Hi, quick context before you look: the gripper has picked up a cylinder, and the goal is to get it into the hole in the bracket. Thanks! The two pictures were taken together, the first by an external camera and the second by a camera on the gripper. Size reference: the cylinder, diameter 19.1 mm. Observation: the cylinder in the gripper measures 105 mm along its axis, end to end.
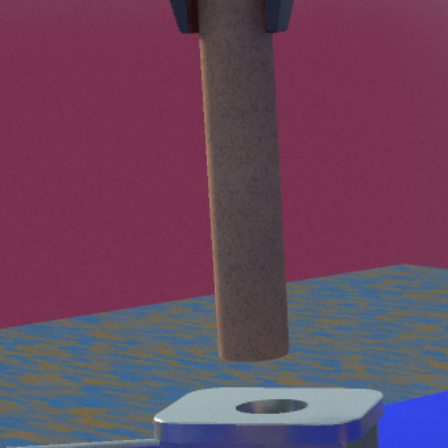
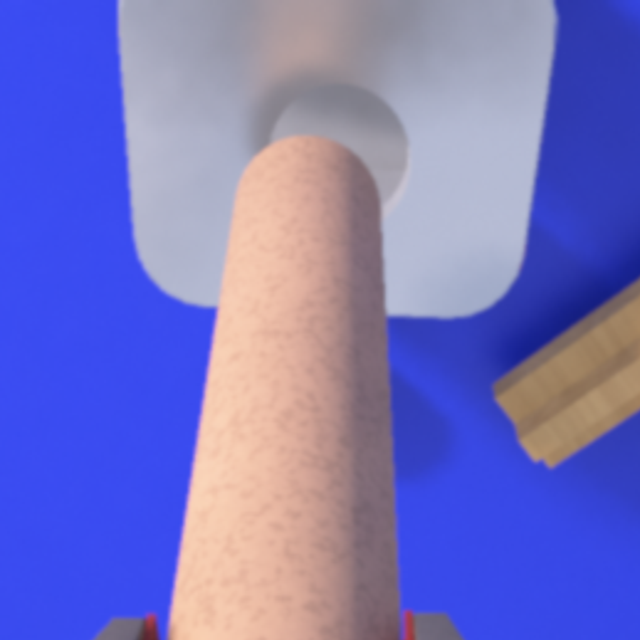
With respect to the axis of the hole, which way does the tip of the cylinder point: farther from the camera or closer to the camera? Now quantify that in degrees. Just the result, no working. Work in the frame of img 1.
3.5° farther
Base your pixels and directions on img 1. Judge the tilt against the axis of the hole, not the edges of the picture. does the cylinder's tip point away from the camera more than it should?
yes
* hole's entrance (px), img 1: (272, 406)
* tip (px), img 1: (254, 353)
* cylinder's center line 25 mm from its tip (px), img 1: (249, 264)
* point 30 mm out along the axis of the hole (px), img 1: (267, 299)
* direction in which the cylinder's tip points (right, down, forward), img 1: [0.01, 0.97, 0.24]
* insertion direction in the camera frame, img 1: [0.01, 0.98, 0.18]
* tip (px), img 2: (308, 212)
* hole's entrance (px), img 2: (339, 163)
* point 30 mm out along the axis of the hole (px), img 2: (337, 243)
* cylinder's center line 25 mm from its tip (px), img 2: (303, 302)
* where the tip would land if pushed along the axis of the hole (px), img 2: (310, 173)
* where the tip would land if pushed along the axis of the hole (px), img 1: (256, 407)
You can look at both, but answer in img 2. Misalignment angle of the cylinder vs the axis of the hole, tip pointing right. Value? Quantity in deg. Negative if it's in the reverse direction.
-0.3
